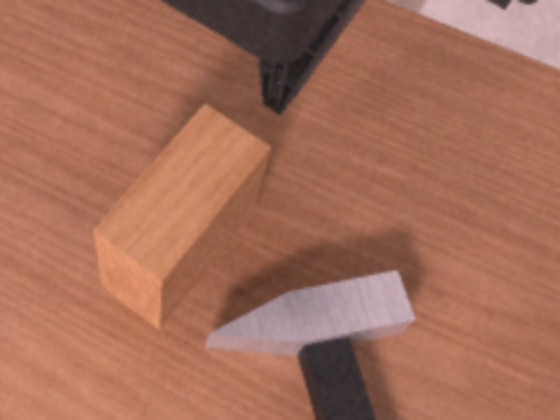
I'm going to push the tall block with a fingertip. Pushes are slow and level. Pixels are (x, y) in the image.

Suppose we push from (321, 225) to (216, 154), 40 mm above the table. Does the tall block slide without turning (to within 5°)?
No.
